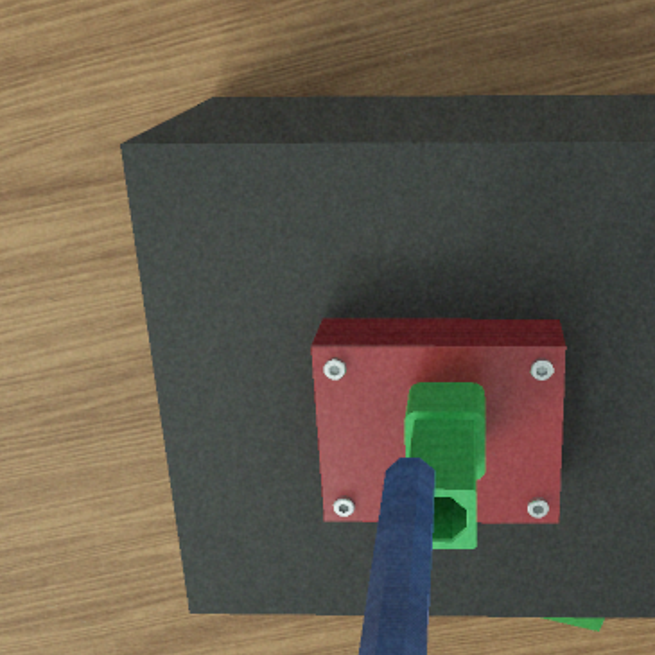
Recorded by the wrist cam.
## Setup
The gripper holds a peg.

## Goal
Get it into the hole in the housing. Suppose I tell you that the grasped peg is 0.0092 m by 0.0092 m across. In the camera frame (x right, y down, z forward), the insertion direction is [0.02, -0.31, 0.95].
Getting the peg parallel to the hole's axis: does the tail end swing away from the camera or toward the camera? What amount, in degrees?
0°
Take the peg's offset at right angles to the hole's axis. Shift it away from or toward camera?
Away
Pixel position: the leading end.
(410,478)
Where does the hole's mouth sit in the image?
(440,519)
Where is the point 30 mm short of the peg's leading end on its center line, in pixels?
(398,605)
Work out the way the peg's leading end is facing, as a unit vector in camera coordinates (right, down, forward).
[0.00, -0.31, 0.95]
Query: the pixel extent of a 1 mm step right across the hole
5.1
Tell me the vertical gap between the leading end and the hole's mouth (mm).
1.4 mm
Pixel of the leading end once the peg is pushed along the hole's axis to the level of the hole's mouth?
(411,474)
